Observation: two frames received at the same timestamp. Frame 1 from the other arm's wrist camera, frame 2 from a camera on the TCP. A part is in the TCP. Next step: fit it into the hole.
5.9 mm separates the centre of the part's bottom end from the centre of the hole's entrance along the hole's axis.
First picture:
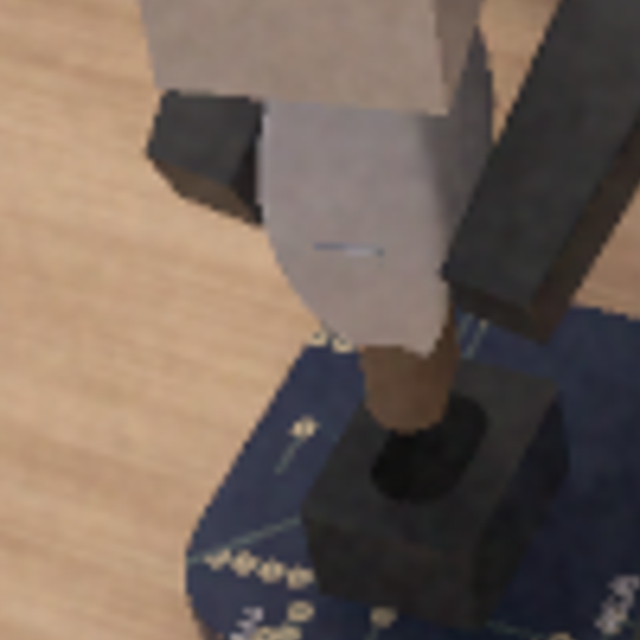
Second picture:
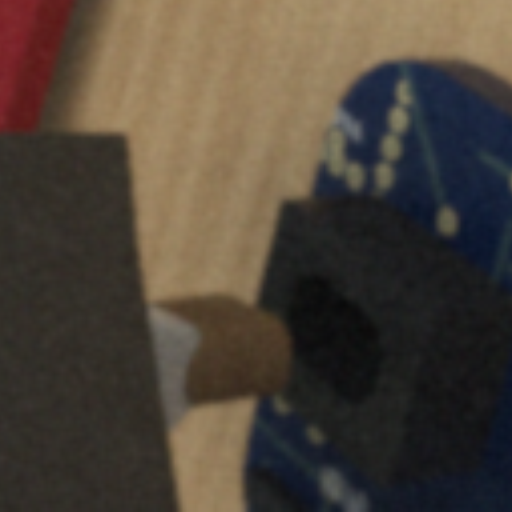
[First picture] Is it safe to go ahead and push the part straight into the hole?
No. Turn the part 11 degrees clockwise, as seen from its back end. Then push it straight in.

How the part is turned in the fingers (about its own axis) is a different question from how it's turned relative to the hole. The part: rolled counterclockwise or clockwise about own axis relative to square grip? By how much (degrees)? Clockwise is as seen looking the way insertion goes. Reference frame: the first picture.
11 degrees counterclockwise

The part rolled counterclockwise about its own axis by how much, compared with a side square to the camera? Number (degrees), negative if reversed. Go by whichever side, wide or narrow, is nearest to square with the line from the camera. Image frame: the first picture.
-20

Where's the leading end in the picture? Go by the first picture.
(415, 383)

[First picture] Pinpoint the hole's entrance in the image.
(430, 447)

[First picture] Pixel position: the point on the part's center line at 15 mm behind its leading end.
(388, 204)

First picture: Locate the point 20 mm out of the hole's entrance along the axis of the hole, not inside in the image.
(384, 212)

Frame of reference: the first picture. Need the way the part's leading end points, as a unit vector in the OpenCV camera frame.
[0.04, 0.72, 0.69]

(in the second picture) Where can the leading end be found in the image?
(250, 343)

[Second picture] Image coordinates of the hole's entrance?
(332, 337)

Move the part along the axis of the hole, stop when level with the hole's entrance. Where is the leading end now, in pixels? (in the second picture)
(329, 335)

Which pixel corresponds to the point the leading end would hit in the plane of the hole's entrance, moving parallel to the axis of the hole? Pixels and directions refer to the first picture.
(428, 450)
